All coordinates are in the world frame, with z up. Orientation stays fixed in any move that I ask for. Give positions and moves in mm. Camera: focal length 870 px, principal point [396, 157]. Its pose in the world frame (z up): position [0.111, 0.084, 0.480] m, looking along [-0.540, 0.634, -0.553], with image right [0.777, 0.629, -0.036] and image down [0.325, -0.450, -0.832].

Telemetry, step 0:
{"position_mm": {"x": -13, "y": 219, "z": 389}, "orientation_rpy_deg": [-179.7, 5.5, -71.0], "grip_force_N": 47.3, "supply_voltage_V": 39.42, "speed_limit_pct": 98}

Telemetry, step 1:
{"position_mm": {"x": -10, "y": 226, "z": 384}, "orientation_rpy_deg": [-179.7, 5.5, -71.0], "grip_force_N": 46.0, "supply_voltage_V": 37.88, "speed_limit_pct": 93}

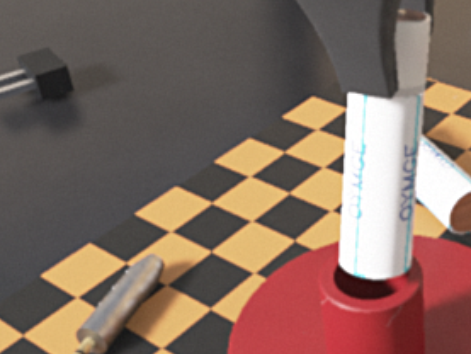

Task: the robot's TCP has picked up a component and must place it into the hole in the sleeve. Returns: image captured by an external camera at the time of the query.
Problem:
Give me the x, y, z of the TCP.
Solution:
{"x": -10, "y": 226, "z": 384}
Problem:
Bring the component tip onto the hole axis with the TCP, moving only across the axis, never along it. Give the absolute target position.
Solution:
{"x": -11, "y": 225, "z": 384}
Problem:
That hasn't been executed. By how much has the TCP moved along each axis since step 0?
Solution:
{"x": 3, "y": 7, "z": -5}
